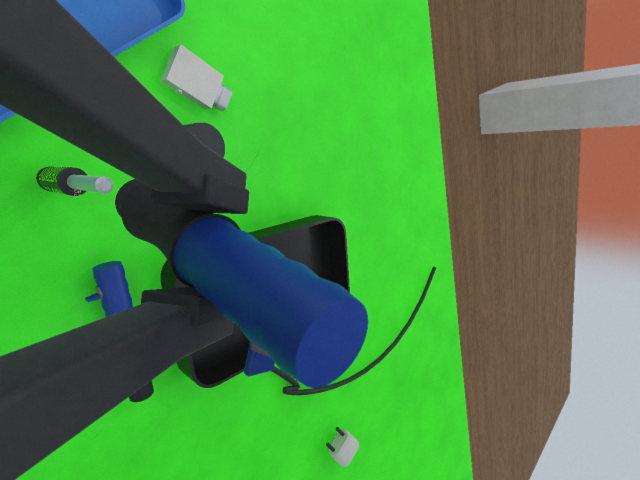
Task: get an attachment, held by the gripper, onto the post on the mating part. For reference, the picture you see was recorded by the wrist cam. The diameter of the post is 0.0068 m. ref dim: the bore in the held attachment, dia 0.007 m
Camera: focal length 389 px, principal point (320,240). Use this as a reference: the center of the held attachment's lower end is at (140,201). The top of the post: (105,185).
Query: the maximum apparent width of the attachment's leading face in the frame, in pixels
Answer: 50 px

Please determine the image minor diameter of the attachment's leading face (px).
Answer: 46 px

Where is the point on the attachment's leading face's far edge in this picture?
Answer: (164,204)

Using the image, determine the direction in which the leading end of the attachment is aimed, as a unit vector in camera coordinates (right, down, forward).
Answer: [-0.65, -0.31, 0.69]

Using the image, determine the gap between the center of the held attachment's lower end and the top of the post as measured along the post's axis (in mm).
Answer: 33.8 mm

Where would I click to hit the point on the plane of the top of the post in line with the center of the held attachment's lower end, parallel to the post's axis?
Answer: (109,196)

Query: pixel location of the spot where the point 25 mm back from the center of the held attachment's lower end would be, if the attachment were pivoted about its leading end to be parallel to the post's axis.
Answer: (172,207)

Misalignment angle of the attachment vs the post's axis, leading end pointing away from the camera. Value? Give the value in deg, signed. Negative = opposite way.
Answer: 0.5

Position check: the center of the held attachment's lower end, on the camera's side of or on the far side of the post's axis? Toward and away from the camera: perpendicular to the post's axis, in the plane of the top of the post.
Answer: Far side

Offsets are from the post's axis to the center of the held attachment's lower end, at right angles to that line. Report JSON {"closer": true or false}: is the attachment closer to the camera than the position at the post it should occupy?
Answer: {"closer": false}

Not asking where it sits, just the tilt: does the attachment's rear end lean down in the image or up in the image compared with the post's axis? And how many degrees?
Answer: Down, 10.6 degrees
